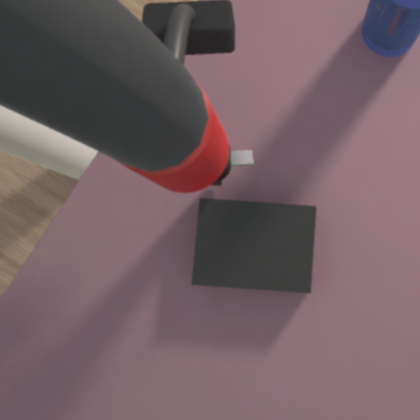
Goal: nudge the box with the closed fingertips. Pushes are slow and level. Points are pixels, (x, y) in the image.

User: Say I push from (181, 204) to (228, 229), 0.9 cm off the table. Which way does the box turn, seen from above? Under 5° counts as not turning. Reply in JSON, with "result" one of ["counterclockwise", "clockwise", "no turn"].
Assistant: {"result": "no turn"}
